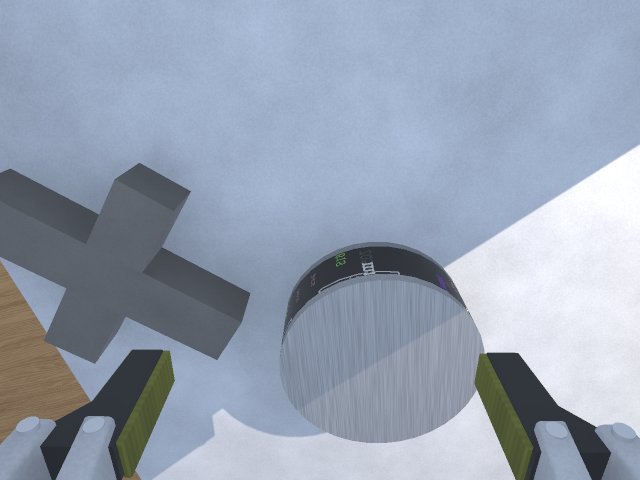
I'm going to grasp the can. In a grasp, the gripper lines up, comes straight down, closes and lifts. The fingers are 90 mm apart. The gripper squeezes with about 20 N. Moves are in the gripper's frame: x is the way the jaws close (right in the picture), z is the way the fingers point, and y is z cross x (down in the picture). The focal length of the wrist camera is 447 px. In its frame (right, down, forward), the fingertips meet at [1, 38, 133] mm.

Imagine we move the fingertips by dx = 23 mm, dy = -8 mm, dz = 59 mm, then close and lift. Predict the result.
It slips out as the fingers close.

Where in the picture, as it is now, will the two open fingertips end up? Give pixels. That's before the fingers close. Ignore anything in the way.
[270, 252] and [490, 254]

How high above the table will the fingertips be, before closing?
18 mm

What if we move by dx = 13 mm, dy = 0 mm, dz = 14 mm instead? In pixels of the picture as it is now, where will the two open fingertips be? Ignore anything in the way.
[225, 336] and [502, 338]

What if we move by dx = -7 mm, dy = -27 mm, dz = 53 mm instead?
[189, 216] and [426, 217]

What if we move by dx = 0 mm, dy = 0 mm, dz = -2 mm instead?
[170, 370] and [478, 373]

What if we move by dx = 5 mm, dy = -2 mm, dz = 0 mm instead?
[188, 359] and [494, 361]

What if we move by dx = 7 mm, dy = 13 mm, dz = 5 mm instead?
[205, 385] and [487, 388]

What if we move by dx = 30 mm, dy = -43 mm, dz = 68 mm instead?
[287, 165] and [516, 166]

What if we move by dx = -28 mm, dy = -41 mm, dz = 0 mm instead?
[45, 238] and [391, 240]
